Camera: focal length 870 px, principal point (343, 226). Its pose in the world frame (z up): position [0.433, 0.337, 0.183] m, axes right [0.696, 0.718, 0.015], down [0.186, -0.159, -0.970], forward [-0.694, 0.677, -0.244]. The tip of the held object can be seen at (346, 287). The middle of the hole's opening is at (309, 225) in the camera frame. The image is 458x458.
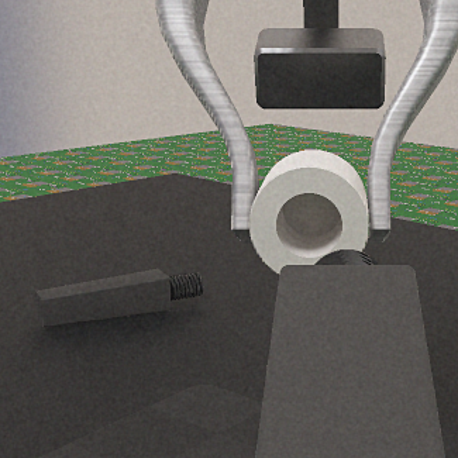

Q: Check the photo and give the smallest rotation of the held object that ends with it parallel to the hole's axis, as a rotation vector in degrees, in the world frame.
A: [0, 0, 0]
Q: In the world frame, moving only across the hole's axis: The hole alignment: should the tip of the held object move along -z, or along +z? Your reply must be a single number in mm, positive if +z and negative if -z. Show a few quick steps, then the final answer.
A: Move right ≈ -9.3 mm, along [0.70, 0.72, 0.02]
Move toward the bottom of the picture ≈ 1.0 mm, along [0.03, 0.00, -1.00]
z: -9.3 × 0.02 + 1.0 × -1.0 = -1.2 mm
So: -1.2
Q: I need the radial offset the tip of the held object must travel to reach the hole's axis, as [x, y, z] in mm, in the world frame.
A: [-6.5, -6.7, -1.2]
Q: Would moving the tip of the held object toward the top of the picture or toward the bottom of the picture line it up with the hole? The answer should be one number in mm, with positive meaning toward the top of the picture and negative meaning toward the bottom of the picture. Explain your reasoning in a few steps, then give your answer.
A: Leading end at (346, 287), hole at (309, 225)
Gap along the axis ≈ 57.1 mm
Pushed straight in, it lands at (345, 221)
Its miss has a component of 3.9 px toward the top of the picture
Scale that way ≈ 3.84 px/mm
Offset = 3.9 / 3.84 = 1.0 mm
So: -1.0
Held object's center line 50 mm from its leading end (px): (348, 396)
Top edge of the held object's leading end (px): (346, 250)
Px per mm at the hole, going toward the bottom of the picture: 3.8
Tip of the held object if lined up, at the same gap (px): (297, 292)
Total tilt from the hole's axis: 0°
